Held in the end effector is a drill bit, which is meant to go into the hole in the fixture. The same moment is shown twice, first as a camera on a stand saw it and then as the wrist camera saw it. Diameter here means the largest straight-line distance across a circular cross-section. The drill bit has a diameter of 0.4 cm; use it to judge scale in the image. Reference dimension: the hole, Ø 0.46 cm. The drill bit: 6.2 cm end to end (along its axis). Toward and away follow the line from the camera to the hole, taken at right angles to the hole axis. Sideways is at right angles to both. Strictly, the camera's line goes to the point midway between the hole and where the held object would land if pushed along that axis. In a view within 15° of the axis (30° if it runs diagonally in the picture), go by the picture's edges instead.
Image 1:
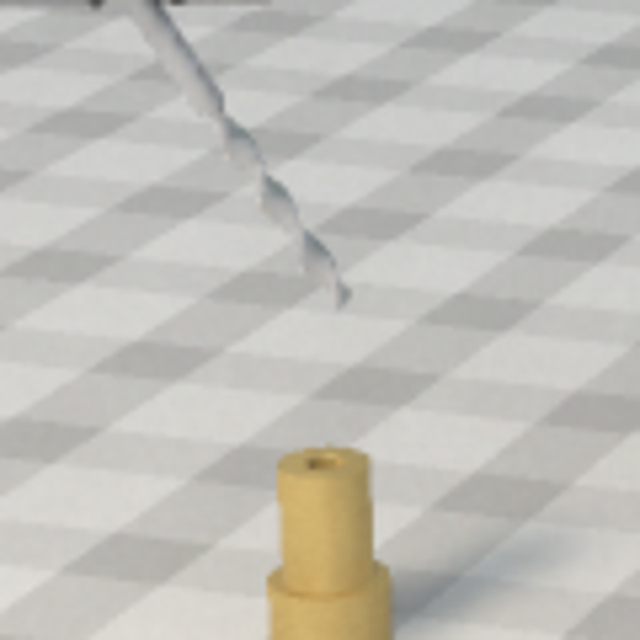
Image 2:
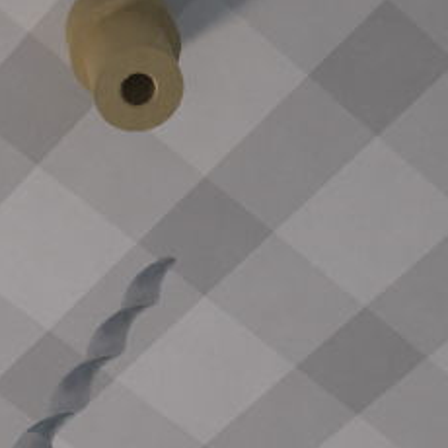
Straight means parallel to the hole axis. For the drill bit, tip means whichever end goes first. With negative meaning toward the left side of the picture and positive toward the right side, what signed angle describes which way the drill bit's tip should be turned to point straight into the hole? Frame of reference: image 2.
-31°

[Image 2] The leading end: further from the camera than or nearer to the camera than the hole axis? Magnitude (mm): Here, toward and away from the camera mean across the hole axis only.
Further, 12.1 mm

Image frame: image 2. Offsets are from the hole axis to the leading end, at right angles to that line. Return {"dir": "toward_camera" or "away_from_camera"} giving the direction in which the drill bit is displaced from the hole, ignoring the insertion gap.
{"dir": "away_from_camera"}
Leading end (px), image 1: (343, 300)
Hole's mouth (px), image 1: (323, 462)
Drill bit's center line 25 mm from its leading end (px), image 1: (247, 160)
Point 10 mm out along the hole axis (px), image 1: (320, 391)
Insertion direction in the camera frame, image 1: [-0.04, 0.95, 0.31]
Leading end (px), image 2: (163, 264)
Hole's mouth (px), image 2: (138, 90)
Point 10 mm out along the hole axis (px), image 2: (147, 117)
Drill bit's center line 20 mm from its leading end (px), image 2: (94, 363)
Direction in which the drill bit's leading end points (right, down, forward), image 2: [0.52, -0.57, 0.64]
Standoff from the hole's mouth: 26.8 mm
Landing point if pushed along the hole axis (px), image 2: (137, 175)
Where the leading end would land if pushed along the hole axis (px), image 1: (351, 493)

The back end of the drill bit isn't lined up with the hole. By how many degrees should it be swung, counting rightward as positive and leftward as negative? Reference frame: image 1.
+26°
